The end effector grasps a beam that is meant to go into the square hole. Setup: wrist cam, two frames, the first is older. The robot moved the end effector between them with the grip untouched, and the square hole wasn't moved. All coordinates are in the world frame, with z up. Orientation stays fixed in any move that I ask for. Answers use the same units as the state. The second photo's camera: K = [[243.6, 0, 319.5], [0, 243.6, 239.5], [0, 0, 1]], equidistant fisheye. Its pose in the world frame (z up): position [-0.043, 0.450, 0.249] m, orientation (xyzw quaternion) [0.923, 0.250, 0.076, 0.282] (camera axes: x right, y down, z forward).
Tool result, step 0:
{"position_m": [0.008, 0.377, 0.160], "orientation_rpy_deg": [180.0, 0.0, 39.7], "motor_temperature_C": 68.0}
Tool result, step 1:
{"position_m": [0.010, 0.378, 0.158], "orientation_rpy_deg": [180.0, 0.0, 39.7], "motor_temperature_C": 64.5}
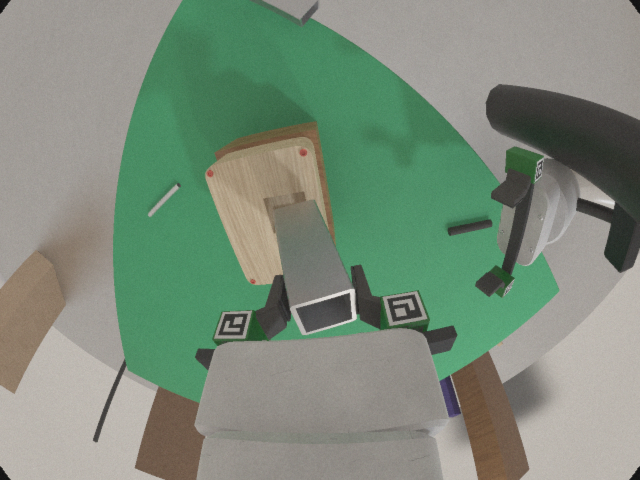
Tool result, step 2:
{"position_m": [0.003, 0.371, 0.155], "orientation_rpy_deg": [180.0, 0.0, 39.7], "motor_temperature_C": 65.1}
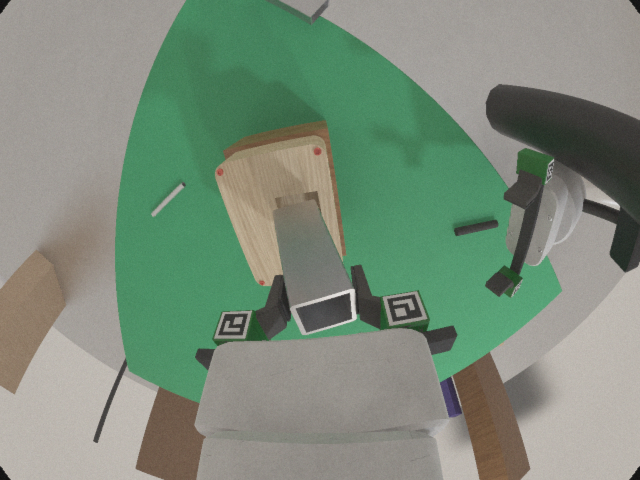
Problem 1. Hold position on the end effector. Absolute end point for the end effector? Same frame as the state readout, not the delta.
[0.003, 0.371, 0.155]
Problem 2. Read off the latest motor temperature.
65.1 C
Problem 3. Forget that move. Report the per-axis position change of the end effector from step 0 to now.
[-0.005, -0.006, -0.005]
